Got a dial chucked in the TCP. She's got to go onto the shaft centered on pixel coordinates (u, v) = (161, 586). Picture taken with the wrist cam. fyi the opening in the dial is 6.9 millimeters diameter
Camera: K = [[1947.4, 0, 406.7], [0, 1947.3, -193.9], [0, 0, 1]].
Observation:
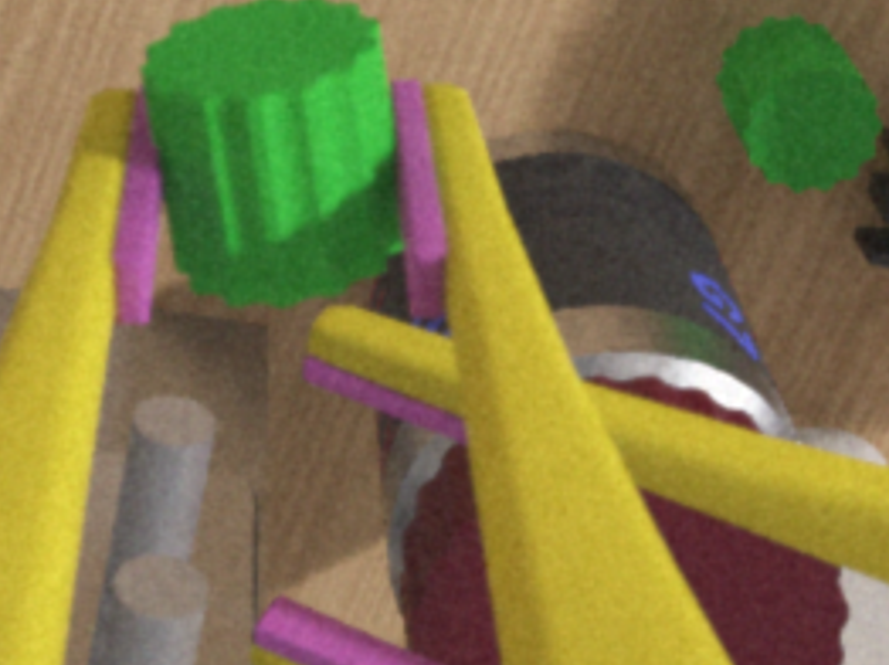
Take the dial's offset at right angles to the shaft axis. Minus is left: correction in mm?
-4 mm
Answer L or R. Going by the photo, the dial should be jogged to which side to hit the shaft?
L
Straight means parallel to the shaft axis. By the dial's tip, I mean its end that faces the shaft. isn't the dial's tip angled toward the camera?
no
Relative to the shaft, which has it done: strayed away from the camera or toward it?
away
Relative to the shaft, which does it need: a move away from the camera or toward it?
toward
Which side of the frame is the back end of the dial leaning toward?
Left
